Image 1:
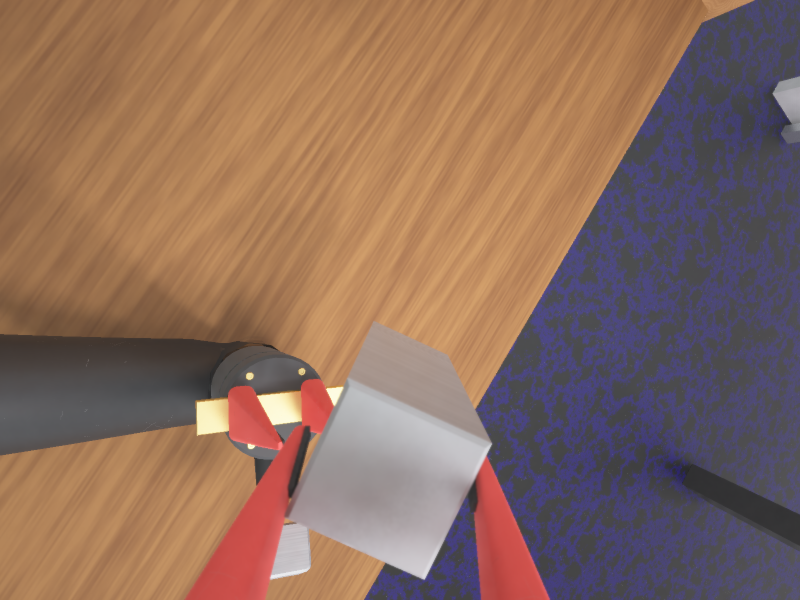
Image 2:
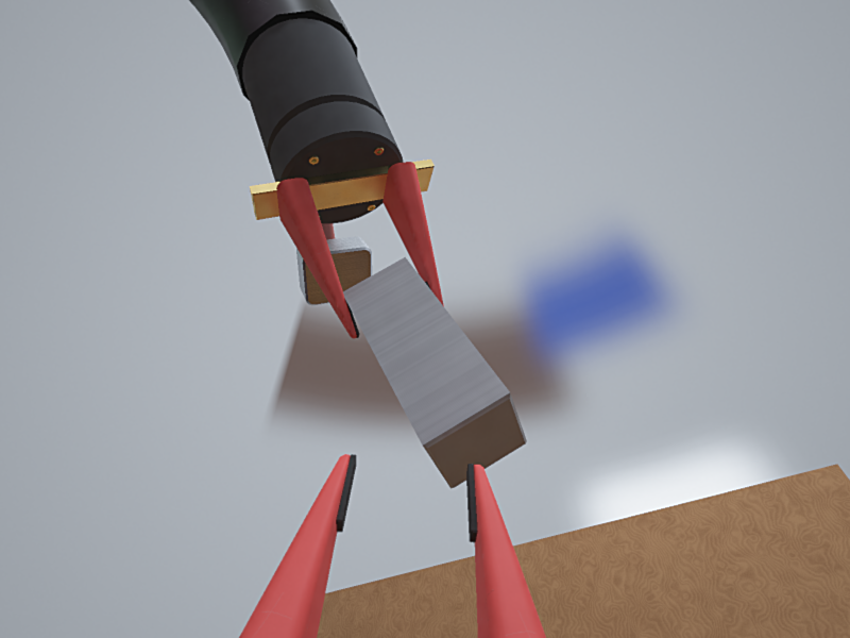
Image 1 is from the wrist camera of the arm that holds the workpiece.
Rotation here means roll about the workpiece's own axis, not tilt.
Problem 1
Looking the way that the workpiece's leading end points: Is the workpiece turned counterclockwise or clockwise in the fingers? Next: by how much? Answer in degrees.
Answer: Clockwise, 20°
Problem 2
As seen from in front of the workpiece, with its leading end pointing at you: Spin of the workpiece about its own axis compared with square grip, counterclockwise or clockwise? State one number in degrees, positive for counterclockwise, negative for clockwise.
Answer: 20
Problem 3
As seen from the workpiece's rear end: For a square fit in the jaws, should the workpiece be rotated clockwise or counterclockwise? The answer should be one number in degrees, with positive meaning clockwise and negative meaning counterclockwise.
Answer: -20
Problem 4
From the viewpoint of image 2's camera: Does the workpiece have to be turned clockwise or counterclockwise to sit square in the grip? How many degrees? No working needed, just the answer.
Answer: Clockwise, 20°
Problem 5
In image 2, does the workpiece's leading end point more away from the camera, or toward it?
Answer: Toward
